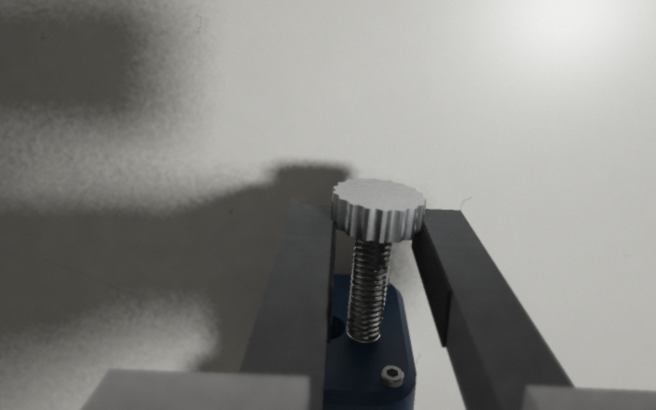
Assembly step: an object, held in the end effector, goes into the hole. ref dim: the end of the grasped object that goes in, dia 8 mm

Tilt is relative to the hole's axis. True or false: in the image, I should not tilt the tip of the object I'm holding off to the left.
True
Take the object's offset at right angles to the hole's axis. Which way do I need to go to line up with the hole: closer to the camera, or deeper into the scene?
Deeper into the scene.
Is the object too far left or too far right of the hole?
right
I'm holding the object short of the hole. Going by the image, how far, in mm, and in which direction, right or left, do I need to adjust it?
9 mm, left
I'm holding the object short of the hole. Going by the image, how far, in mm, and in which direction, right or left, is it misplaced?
9 mm, right
